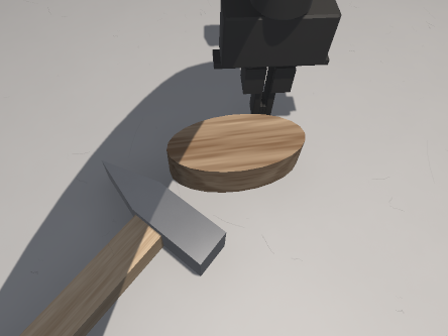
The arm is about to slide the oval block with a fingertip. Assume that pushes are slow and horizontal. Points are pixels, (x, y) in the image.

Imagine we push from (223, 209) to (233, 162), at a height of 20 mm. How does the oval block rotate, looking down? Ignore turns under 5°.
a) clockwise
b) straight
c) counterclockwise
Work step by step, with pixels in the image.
In the image, it goes mostly up.
The center of mass is at (235, 153).
The push's line passes through the center of mass.
Pushing up, through the center of mass, slides it with almost no turn.
Answer: b
